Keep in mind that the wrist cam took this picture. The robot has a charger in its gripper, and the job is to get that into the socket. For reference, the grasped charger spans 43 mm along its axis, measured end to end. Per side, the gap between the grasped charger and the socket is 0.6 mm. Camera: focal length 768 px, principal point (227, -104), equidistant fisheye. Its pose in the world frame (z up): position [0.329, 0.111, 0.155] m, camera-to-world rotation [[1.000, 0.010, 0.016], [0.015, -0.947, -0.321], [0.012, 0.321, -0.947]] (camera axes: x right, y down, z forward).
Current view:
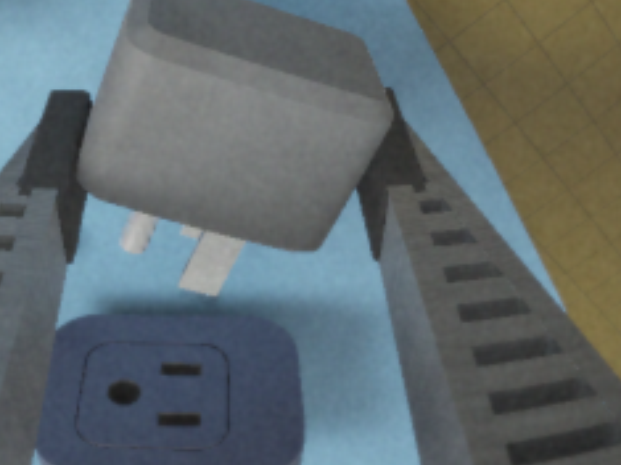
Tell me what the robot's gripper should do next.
Swing the charger's rear end 21° to the left, pivoting on its tip. Move the charger 4.6 mm to the left and 0.8 mm away from the viewer. Then push it straight in.
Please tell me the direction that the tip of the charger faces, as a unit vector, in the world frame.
[-0.34, -0.94, 0.04]
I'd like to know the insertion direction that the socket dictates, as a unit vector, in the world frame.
[0.02, -1.00, 0.00]
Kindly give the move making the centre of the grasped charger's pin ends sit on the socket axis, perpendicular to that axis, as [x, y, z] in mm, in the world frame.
[-4.7, -0.1, -0.2]
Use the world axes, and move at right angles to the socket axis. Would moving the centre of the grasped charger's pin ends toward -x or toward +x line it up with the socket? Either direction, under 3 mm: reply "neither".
-x
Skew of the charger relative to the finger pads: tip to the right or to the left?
left
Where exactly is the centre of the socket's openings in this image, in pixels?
(154, 393)
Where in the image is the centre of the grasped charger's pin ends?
(166, 254)
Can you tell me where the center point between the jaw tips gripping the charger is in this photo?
(221, 122)
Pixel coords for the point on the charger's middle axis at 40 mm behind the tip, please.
(258, 54)
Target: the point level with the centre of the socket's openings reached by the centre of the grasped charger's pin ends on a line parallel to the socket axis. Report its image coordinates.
(178, 394)
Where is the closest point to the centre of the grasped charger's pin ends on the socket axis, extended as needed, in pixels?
(137, 253)
